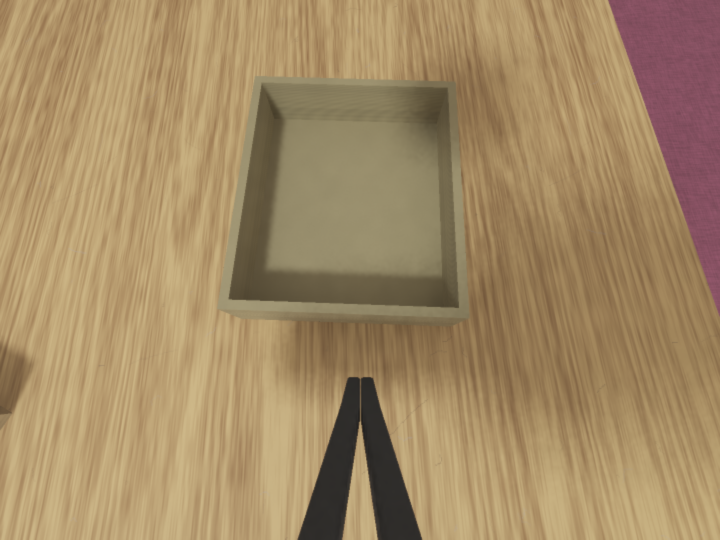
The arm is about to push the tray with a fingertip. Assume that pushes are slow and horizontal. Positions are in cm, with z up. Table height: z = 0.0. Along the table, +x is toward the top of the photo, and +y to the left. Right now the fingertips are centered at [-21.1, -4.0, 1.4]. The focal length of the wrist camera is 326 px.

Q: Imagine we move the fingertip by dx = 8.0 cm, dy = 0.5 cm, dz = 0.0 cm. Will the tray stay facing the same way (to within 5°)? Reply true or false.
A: true

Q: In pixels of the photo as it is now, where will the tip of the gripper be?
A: [349, 211]

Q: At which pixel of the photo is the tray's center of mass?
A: [350, 202]

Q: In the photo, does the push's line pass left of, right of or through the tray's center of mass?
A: Through it
